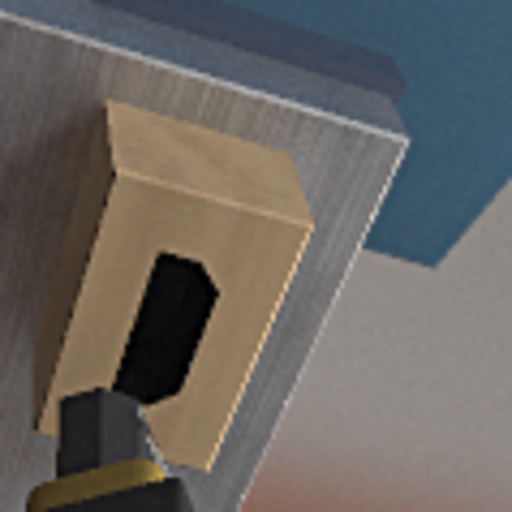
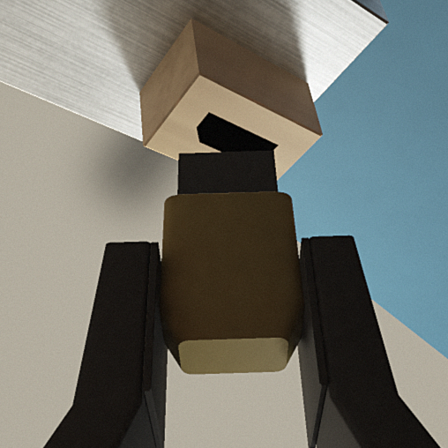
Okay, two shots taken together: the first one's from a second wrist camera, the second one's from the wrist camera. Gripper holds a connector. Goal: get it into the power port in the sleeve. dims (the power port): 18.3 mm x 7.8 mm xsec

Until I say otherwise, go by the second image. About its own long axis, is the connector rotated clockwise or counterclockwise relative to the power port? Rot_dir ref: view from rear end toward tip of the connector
counterclockwise
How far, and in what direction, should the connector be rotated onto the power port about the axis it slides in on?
36 degrees clockwise
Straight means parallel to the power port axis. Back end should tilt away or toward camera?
away
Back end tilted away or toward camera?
toward
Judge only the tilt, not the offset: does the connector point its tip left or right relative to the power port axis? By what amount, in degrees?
right, 5°
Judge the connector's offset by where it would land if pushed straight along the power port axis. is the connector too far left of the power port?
yes
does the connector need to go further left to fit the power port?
no
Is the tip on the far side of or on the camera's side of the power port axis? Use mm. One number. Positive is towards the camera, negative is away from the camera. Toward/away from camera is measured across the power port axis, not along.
7.2
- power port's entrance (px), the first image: [165, 335]
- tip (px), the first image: [122, 452]
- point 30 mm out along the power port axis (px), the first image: [192, 506]
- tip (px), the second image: [226, 166]
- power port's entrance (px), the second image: [234, 141]
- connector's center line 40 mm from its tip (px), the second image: [232, 337]
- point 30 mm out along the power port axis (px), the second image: [253, 252]
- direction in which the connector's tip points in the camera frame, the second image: [-0.03, -0.79, 0.62]
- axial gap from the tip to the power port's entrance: 14.0 mm
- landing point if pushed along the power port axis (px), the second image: [218, 117]
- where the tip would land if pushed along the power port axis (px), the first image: [115, 379]
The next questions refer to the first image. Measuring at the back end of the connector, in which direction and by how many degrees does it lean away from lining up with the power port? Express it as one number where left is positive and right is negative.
+3°
